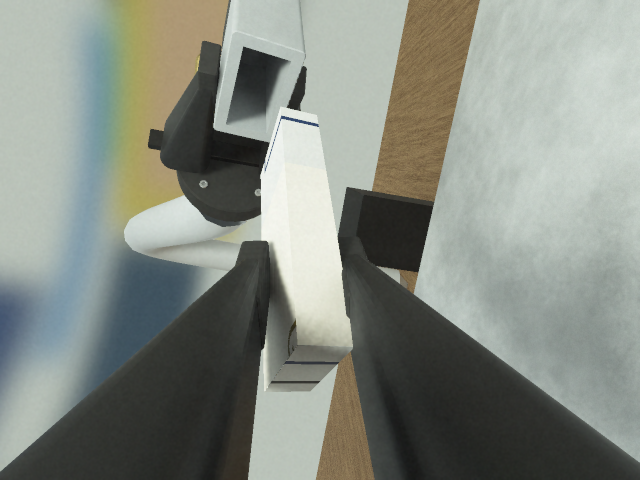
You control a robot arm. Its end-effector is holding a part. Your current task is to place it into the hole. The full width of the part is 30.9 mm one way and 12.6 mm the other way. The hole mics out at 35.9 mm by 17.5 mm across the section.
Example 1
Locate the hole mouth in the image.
[256, 95]
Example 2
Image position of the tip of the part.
[286, 146]
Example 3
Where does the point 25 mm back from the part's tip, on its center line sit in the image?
[290, 197]
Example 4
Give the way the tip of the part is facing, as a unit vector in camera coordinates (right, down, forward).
[-0.10, -0.79, 0.60]
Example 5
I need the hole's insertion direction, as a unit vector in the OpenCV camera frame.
[-0.08, -0.84, 0.54]
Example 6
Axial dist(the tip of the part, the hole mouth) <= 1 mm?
no
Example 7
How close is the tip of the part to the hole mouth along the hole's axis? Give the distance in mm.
27 mm
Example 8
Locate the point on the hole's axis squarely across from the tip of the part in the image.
[255, 144]
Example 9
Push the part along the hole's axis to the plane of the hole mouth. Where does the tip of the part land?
[284, 98]
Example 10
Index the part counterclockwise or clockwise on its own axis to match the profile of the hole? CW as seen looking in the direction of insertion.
clockwise
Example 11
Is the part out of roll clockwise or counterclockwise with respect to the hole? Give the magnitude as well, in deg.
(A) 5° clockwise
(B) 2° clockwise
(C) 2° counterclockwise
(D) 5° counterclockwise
C
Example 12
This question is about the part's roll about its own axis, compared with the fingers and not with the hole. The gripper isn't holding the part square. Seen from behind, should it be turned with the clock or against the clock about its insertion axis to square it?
It should be turned against the clock.
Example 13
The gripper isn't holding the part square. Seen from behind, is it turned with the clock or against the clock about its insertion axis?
It's turned with the clock.
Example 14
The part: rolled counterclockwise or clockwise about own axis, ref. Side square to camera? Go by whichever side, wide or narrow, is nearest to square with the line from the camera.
clockwise
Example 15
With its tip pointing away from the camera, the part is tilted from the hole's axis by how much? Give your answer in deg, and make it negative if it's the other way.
4
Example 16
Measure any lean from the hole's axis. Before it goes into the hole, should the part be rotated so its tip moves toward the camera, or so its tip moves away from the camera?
It should be rotated so its tip moves toward the camera.
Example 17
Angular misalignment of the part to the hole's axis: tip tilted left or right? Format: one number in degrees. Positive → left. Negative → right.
1
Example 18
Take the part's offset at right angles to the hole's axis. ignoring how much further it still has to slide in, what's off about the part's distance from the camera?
it's too far
